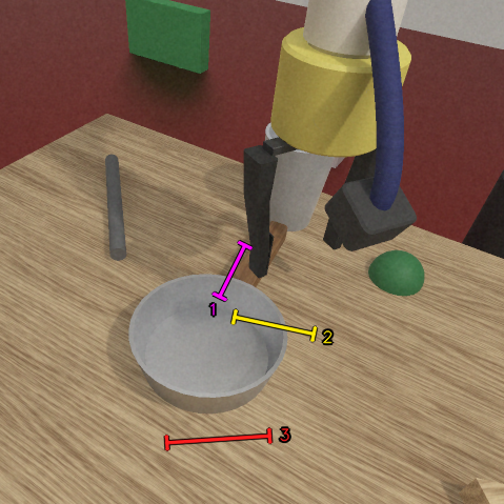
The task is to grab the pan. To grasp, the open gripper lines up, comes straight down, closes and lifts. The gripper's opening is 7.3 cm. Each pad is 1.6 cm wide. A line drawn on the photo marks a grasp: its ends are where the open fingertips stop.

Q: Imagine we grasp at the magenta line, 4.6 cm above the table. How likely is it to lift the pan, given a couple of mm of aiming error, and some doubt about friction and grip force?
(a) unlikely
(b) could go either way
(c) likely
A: a
